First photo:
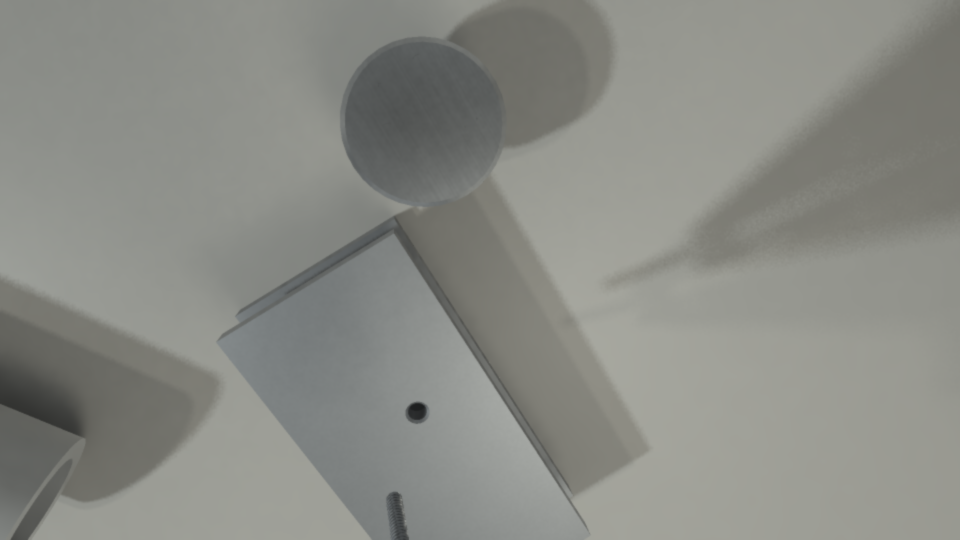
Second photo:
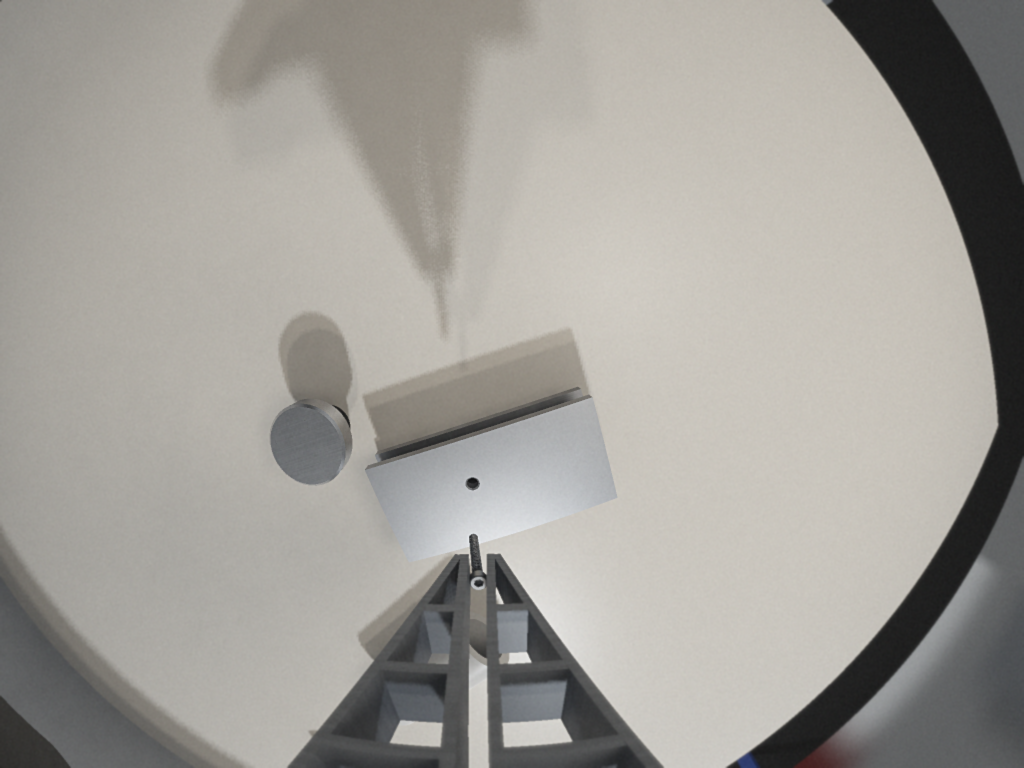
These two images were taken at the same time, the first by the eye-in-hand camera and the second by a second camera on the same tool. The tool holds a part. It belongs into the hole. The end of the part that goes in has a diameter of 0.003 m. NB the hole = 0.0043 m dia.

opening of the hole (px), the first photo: [417, 412]
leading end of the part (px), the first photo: [393, 498]
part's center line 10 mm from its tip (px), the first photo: [399, 534]
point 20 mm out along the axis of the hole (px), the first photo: [420, 460]
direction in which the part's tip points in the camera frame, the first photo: [-0.22, -0.28, 0.94]
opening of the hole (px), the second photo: [472, 483]
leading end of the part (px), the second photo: [473, 537]
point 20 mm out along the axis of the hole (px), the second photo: [472, 508]
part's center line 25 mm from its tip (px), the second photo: [478, 580]
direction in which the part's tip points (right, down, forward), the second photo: [-0.15, -0.10, 0.98]
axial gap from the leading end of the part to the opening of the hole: 30.0 mm
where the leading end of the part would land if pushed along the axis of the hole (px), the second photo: [473, 496]
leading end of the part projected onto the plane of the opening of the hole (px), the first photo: [394, 419]
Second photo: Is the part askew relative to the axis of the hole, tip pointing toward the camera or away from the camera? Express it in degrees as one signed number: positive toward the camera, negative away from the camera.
-5
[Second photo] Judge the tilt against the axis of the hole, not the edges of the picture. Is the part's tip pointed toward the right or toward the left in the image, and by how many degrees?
Toward the left, 3°
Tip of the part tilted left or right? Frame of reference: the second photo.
Left
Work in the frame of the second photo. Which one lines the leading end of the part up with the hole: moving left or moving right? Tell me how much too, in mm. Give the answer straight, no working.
left, 0.2 mm
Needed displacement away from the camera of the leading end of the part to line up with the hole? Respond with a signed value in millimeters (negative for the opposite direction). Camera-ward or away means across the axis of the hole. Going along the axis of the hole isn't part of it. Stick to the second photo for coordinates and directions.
-5.3
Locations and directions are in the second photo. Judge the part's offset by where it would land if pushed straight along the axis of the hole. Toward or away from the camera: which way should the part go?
Toward the camera
